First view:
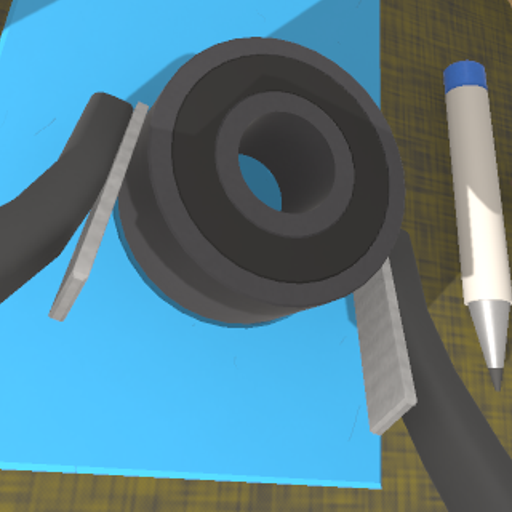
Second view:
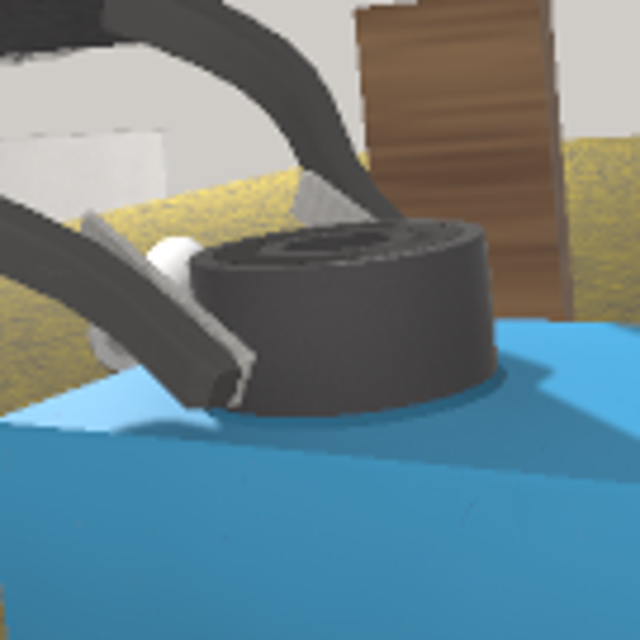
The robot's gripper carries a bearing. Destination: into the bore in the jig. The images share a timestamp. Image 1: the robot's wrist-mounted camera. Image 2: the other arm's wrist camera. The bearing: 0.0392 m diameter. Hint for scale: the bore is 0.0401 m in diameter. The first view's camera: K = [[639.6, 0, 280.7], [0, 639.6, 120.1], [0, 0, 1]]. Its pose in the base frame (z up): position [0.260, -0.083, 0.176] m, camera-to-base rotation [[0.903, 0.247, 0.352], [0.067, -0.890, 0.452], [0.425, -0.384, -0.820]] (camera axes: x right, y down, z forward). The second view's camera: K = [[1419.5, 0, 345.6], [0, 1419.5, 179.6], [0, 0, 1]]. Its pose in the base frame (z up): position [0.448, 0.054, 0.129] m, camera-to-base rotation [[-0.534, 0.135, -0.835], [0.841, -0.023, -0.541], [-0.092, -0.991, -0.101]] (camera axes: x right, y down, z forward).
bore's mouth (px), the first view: [238, 197]
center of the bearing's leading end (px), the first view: [240, 197]
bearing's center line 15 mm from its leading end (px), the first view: [279, 168]
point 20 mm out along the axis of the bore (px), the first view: [291, 156]
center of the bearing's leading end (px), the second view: [350, 376]
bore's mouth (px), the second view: [352, 384]
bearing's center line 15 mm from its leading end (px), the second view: [339, 265]
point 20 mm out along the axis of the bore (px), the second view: [338, 236]
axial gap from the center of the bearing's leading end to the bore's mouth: 1.1 mm
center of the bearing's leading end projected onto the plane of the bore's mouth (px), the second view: [351, 384]
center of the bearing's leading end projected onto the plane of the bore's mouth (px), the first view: [237, 199]
